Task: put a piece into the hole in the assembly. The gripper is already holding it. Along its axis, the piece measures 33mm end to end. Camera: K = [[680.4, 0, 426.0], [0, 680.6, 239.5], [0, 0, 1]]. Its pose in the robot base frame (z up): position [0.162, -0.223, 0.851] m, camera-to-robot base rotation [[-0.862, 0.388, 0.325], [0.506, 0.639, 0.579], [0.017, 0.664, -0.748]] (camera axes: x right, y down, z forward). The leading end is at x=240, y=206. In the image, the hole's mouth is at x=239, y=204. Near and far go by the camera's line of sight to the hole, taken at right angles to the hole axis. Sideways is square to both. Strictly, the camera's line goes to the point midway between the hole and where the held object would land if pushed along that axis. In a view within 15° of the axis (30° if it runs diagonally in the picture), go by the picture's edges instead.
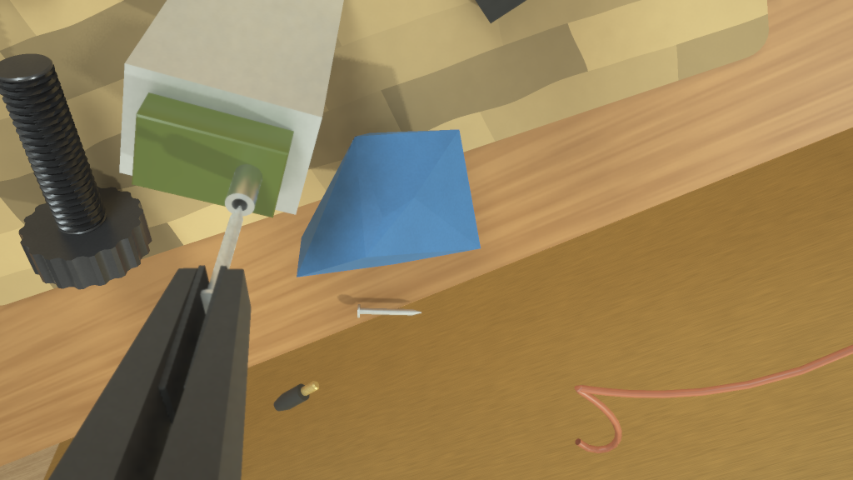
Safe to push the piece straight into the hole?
Yes. It's lined up and straight, so slide it straight in.
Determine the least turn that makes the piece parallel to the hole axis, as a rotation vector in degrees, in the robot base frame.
[0, 0, 0]
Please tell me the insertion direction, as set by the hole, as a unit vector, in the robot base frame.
[0.00, 0.00, -1.00]
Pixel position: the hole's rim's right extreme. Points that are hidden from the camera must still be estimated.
x=247, y=207
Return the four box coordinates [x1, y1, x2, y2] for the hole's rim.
[231, 198, 247, 211]
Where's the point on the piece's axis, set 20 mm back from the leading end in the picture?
x=223, y=262
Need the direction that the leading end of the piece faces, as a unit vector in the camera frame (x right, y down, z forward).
[-0.02, -0.66, 0.75]
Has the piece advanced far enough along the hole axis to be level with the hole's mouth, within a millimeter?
yes
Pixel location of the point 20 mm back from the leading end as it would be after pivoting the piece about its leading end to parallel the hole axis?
x=223, y=262
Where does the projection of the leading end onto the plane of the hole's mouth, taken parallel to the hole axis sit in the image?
x=240, y=205
